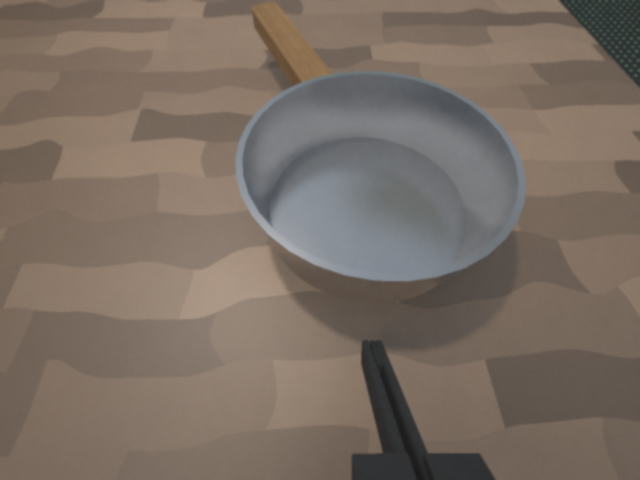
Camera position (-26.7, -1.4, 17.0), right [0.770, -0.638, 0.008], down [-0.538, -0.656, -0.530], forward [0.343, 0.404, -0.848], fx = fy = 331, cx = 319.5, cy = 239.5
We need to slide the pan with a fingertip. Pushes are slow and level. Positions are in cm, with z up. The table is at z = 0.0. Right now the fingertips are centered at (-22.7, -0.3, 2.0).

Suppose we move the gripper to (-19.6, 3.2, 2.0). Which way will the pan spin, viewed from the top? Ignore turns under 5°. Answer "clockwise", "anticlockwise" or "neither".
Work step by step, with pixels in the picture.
The push goes from (371, 353) to (366, 261).
In the picture, it goes mostly up.
The center of mass is at (363, 181). Projected to the push's height, it's at (364, 177).
The push's line passes through the center of mass.
Pushing up, through the center of mass, slides it with almost no turn.
Answer: neither

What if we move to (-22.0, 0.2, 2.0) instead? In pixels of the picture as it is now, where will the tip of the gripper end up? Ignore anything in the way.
(376, 335)
